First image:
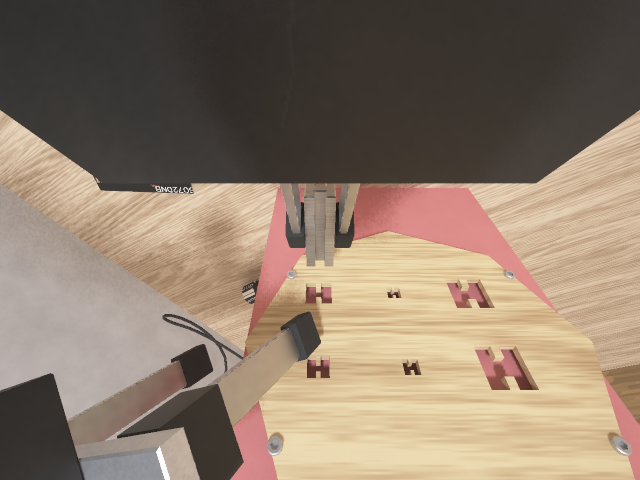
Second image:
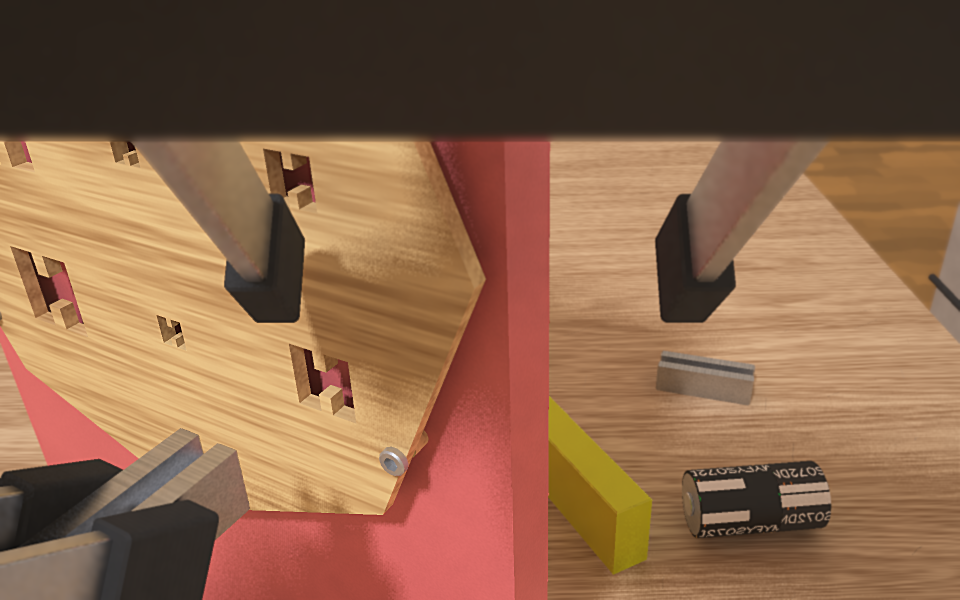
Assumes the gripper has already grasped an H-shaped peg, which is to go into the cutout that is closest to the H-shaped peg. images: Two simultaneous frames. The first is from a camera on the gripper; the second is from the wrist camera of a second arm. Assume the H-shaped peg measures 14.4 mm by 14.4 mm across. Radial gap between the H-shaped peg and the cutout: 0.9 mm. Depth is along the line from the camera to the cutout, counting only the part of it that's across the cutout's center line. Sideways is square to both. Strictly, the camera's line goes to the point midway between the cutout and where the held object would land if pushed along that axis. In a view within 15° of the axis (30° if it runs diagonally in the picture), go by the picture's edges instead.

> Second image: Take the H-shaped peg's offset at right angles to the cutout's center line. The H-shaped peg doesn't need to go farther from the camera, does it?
No, it doesn't.
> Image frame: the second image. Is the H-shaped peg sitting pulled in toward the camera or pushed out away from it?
Pushed out away from the camera, 1 mm.
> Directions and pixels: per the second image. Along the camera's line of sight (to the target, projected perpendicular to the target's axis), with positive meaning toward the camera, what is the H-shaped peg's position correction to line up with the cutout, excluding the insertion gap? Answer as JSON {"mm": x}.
{"mm": 1}
